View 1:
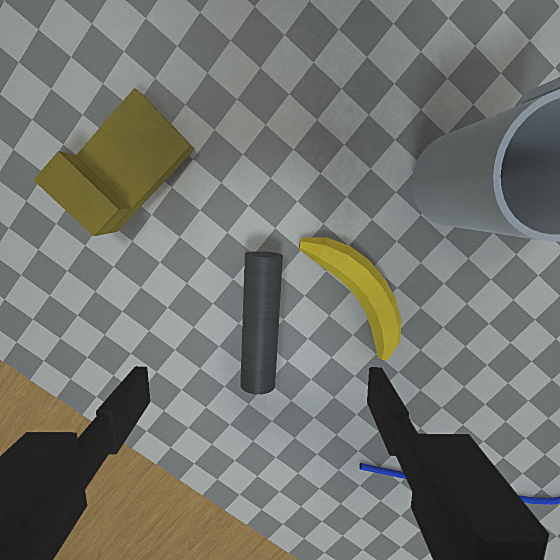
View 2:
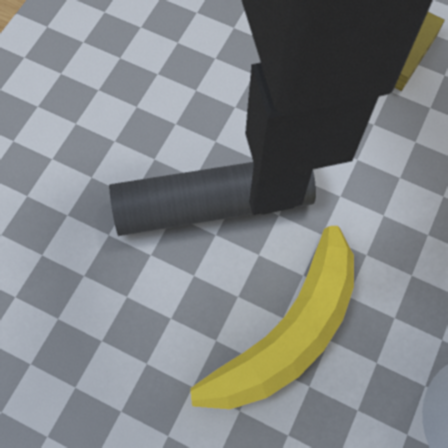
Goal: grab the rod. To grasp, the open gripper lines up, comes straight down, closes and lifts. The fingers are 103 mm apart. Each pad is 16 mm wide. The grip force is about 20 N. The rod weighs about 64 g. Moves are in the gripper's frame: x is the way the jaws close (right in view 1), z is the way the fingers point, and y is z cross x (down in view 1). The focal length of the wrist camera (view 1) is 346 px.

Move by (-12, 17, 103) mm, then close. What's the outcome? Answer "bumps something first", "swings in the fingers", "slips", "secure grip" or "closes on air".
slips
